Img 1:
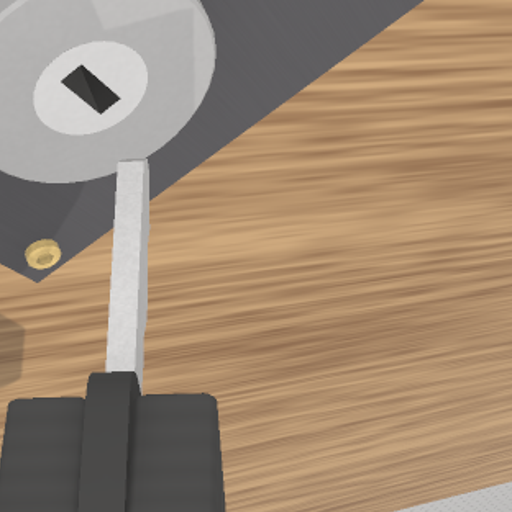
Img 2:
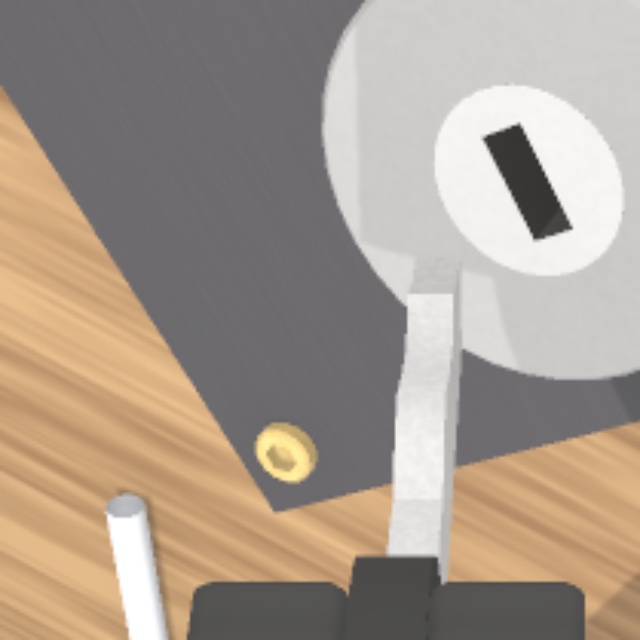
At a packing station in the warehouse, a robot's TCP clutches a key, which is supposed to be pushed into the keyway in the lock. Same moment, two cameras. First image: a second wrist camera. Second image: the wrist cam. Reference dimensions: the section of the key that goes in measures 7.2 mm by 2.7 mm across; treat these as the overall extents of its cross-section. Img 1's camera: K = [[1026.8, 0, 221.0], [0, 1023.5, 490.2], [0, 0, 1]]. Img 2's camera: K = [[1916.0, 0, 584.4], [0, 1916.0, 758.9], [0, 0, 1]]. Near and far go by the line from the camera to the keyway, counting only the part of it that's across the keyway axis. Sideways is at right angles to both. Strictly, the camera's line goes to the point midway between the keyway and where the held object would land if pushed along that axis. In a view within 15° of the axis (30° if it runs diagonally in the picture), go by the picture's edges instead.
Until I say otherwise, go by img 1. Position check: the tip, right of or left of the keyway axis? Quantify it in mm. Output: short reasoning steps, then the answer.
Tip at (136, 166), keyway at (91, 90)
Gap along the axis ≈ 11.9 mm
Pushed straight in, it lands at (101, 85)
Its miss has a component of 10.9 px right
Scale that way ≈ 9.02 px/mm
Offset = 10.9 / 9.02 = 1.2 mm
=> 1.2 mm right

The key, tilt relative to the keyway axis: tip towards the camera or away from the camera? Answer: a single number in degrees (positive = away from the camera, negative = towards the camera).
10

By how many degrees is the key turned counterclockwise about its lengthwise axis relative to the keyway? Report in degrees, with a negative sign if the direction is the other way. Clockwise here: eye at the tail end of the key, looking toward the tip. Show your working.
Across its tip, its midline runs from (123, 166) to (148, 165)
Matched to the keyway, that would run from (125, 171) to (146, 161)
So it's rolled about 29° clockwise
=> -29

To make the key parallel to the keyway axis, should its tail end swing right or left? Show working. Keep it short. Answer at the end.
Tip at (136, 166)
30 mm back along its center line: (124, 402)
If it were straight, that would be at (237, 400)
The difference has a component of 102.0 px left
At about 10.52 px/mm, that's 102.0 / 10.52 = 9.7 mm
Its tail end leans asin(9.7 / 30) = 19° that way, so its tip points right
=> Right

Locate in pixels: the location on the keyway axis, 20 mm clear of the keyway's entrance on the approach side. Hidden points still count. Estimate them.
(150, 229)

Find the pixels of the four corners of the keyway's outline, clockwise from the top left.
(59, 81), (81, 63), (121, 98), (100, 114)

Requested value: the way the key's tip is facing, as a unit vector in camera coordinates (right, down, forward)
[0.00, -0.88, 0.47]

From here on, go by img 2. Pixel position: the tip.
(438, 271)

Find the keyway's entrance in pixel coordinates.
(527, 183)

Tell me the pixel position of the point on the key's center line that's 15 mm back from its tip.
(426, 437)

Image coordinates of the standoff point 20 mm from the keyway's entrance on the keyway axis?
(402, 340)

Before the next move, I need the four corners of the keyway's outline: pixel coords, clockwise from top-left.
(481, 136), (520, 122), (573, 228), (535, 241)

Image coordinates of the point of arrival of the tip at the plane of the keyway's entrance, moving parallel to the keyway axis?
(511, 182)
